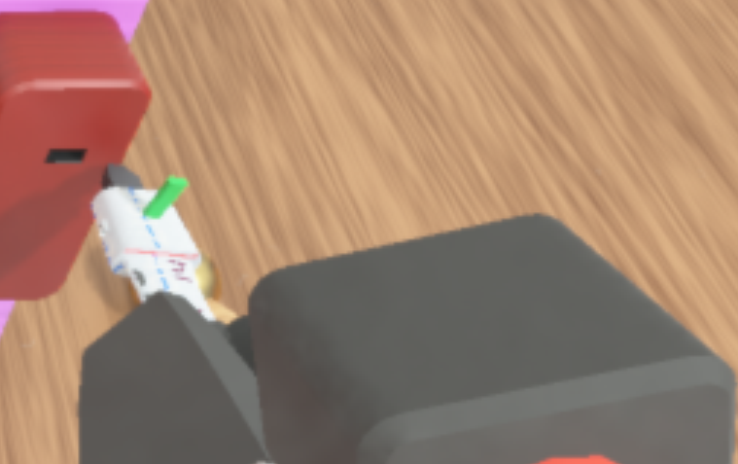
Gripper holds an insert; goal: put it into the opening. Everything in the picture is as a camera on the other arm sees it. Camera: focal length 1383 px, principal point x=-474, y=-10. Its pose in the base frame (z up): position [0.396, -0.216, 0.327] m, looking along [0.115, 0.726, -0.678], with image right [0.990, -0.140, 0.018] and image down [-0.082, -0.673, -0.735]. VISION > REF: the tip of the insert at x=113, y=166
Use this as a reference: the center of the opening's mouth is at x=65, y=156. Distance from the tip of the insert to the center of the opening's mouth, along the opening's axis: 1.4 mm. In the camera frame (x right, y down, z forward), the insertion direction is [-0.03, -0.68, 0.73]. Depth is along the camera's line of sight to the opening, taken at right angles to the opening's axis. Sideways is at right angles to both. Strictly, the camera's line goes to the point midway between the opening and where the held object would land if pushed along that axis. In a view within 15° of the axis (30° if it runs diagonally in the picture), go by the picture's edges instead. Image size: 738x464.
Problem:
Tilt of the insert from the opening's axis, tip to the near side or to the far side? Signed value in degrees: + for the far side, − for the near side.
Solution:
0
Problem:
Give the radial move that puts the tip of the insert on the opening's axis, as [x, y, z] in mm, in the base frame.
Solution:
[-7.6, 0.9, 1.0]
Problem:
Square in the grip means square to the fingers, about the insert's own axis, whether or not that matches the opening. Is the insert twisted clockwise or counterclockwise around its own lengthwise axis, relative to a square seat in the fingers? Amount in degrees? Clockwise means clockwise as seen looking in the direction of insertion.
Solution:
Can't tell exactly from this view: probably between 8° clockwise and 25° counterclockwise. I'd look again from closer, or from another side.
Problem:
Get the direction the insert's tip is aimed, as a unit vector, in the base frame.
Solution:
[0.11, 0.99, 0.00]
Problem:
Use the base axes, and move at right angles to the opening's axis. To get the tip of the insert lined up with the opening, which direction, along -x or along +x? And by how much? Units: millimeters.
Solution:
-x, 7.6 mm
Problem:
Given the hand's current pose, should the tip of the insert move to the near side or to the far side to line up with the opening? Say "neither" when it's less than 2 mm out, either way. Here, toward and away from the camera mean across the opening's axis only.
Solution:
near side
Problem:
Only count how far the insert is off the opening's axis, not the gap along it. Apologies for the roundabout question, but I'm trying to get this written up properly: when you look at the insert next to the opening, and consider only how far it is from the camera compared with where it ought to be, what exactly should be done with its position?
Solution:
Move it closer to the camera
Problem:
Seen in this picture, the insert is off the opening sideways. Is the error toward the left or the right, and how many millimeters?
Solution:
Toward the right, 6.1 mm
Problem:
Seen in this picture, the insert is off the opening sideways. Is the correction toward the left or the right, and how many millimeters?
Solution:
Toward the left, 6.1 mm
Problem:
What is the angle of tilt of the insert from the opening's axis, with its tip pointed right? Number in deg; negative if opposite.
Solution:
0
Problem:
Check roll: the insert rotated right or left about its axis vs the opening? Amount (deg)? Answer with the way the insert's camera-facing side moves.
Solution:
Hard to tell from this view: somewhere between 15° left and 19° right. I'd look again from closer, or from another side.
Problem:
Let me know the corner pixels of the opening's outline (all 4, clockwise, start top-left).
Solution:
x=49, y=149, x=87, y=149, x=81, y=162, x=44, y=163
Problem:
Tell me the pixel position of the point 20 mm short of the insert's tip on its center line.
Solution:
x=159, y=270
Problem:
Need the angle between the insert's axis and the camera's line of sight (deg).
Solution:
54°
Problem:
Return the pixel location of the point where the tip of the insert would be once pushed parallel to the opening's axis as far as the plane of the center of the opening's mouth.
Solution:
x=110, y=160
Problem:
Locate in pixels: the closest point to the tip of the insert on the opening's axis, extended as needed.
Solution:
x=68, y=163
